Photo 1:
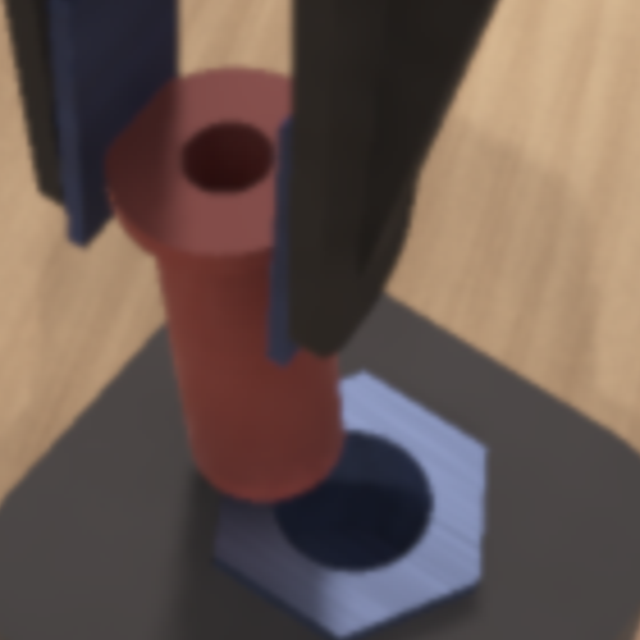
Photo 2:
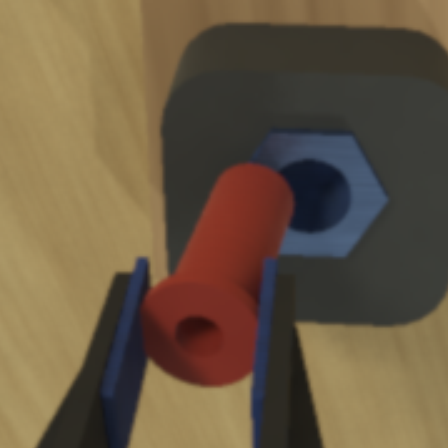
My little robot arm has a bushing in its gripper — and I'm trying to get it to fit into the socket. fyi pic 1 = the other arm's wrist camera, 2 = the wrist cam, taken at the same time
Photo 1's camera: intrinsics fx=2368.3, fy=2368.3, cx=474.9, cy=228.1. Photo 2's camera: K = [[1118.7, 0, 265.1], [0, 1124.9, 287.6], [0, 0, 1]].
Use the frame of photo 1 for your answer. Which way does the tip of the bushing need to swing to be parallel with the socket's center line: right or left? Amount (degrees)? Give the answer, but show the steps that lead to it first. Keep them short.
Tip at (267, 433)
30 mm back along its center line: (228, 163)
If it were straight, that would be at (290, 181)
The difference has a component of 64.6 px left
At about 16.6 px/mm, that's 64.6 / 16.6 = 3.9 mm
Its rear end leans asin(3.9 / 30) = 7° that way, so its tip points right
=> Left, 7°

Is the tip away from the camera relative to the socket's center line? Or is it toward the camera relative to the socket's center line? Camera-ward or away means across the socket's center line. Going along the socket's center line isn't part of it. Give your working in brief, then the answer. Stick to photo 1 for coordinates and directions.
Photo 1: tip at (267, 433), socket at (353, 500)
Photo 2: tip at (253, 200), socket at (309, 196)
Let g be the gap along the axis, d the offset away from photo 1's camera, and s the offset to the right in photo 1
s ≈ -6.5 mm
In photo 1 it looks 3.7 mm out along the axis: 0.49 g + 0.87 d + 0.04 s = 3.7
In photo 2 it looks 0.9 mm out along the axis: 0.48 g - 0.76 d - 0.44 s = 0.9
Solving: g = 1.7 mm, d = 3.6 mm
=> Away

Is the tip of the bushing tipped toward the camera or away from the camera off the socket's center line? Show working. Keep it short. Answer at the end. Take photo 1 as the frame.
If it were straight, the bushing would be seen about 30° from end-on
It's seen about 33° from end-on
Its rear end leans 33 - 30 = 3° away from the camera, so its tip points toward the camera
=> Toward
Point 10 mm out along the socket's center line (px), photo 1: (364, 427)
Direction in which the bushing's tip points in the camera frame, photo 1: [0.01, 0.61, 0.79]
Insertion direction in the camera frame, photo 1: [-0.12, 0.58, 0.81]
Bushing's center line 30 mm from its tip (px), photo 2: (200, 333)
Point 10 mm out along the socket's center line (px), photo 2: (307, 234)
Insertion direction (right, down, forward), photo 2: [0.06, -0.55, 0.84]
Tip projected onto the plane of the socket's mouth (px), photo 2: (254, 194)
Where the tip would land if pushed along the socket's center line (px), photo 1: (266, 444)

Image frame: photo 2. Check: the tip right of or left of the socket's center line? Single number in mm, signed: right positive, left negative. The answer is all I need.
-7.5

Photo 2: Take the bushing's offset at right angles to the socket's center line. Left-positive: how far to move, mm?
-7.5 mm
